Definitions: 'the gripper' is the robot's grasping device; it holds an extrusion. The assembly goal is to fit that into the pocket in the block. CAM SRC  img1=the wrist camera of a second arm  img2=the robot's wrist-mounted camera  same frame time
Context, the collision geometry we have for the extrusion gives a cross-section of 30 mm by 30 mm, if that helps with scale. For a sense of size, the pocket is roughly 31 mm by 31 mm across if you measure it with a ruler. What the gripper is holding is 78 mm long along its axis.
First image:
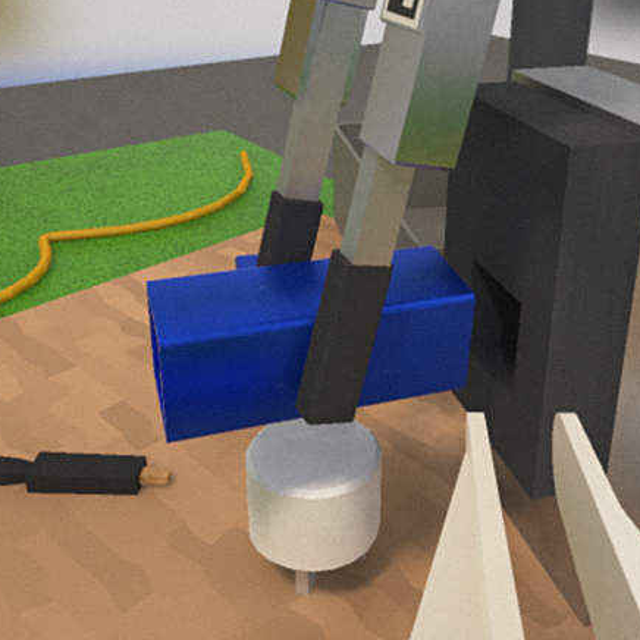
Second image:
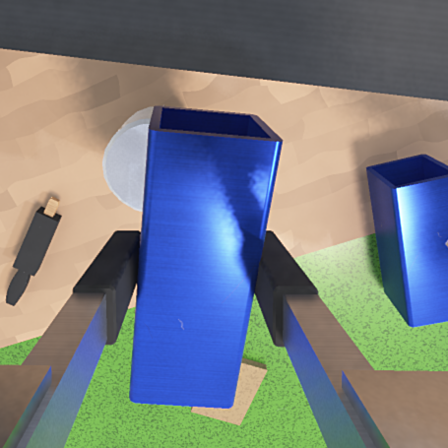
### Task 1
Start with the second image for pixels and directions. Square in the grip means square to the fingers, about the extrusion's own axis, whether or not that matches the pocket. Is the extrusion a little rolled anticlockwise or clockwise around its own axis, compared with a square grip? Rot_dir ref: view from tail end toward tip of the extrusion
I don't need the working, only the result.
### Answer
Clockwise
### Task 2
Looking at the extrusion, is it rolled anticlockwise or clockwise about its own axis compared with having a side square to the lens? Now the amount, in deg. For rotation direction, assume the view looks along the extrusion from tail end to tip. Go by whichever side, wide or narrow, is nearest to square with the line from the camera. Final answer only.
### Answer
6.9° clockwise
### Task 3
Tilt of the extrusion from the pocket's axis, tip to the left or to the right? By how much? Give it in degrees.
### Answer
0.9° left
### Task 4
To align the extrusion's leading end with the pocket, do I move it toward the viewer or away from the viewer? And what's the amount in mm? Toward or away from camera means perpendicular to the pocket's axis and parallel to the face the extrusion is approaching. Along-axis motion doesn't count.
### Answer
9 mm away
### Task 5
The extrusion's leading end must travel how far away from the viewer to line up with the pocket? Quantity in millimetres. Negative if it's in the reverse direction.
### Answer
9
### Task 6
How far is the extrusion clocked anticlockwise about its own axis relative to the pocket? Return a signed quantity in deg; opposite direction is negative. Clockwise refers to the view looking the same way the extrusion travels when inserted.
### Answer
-3.8
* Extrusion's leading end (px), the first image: [446, 315]
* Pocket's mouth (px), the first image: [491, 327]
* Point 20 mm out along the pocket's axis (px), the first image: [428, 337]
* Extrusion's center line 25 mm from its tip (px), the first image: [360, 328]
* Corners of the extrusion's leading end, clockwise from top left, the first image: [429, 242], [475, 294], [465, 391], [422, 332]
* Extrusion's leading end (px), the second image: [210, 121]
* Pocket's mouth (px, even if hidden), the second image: [200, 49]
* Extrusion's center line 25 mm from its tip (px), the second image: [199, 210]
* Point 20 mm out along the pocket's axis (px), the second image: [191, 123]
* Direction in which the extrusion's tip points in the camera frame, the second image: [0.09, -0.95, -0.31]
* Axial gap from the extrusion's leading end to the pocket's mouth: 17 mm
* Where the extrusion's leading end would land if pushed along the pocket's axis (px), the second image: [220, 53]
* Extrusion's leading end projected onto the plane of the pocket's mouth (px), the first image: [501, 306]
